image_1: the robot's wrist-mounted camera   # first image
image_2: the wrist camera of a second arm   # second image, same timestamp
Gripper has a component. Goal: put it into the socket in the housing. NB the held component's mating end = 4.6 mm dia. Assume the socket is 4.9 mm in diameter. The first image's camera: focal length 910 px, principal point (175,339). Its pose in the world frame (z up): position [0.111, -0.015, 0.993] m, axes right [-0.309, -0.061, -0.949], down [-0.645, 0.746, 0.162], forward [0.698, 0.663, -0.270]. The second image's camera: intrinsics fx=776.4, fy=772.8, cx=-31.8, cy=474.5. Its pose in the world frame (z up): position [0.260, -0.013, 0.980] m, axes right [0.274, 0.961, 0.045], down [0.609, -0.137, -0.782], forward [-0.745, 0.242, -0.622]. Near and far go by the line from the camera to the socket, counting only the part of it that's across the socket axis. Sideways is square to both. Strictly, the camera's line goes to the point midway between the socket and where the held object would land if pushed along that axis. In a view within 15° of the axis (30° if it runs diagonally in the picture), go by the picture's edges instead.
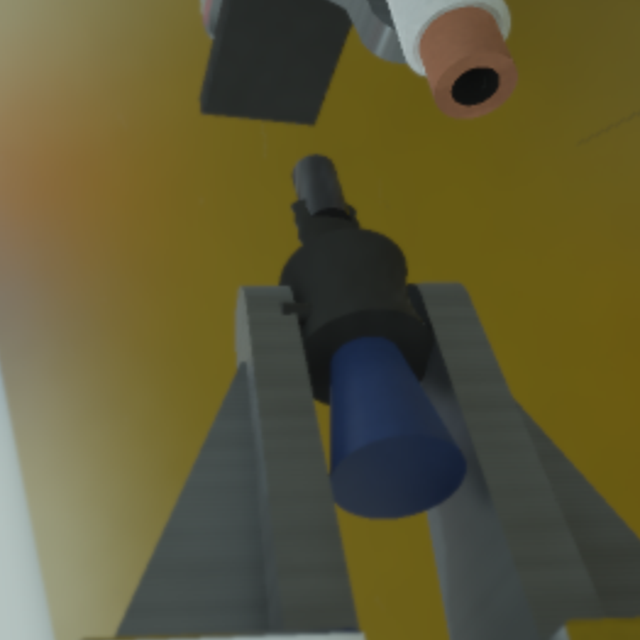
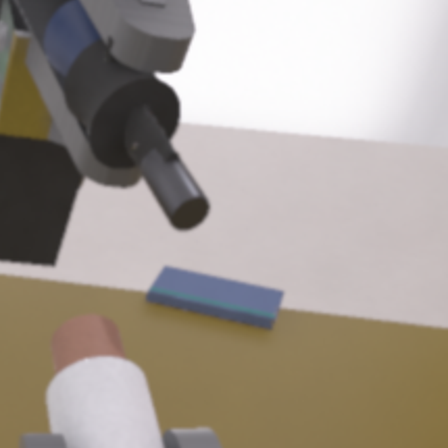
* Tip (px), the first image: (313,172)
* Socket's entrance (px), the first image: (475,86)
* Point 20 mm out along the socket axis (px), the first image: (529,228)
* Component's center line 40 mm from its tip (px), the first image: (394,469)
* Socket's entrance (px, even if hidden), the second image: (85,340)
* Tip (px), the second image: (190,214)
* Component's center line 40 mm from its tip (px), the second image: (80,39)
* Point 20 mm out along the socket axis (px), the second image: (64,240)
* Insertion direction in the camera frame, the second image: [0.06, 0.80, -0.60]
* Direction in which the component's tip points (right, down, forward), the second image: [0.22, 0.80, -0.56]
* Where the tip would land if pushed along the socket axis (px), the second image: (198,235)
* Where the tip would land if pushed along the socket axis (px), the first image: (308,147)
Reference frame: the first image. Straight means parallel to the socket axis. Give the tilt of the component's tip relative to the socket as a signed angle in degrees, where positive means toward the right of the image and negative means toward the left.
-4°
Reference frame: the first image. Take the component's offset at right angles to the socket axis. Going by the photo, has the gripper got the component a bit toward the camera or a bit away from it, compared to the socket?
A bit away from the camera, 0.8 mm.
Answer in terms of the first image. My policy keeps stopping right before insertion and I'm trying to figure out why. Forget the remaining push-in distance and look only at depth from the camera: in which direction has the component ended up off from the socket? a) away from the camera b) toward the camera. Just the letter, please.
a
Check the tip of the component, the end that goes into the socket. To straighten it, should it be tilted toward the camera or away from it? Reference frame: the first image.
Toward the camera
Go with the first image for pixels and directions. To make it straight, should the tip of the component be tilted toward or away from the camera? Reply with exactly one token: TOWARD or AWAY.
TOWARD
